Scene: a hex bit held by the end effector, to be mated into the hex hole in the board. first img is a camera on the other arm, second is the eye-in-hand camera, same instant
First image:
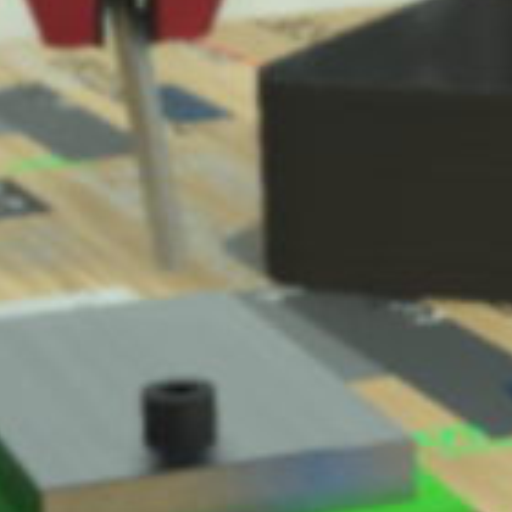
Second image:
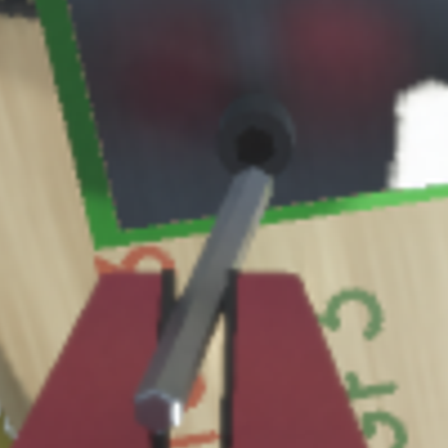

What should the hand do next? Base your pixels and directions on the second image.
Swing the hex bit's tail end 7 degrees right, pivoting on its tip. Turn it 9 degrees counterclockwise, as seen from its tail end. Shift the hex bit 0.9 mm to the far side. Then slide it straight in.
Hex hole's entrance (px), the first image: (178, 389)
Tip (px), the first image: (173, 265)
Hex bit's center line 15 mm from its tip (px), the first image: (145, 120)
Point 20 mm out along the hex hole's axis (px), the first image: (167, 195)
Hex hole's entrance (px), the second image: (254, 146)
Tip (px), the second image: (253, 184)
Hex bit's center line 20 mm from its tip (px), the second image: (215, 273)
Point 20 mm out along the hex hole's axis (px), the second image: (247, 222)
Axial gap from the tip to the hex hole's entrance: 12.7 mm
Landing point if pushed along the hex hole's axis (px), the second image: (257, 138)
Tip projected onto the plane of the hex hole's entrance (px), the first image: (180, 386)
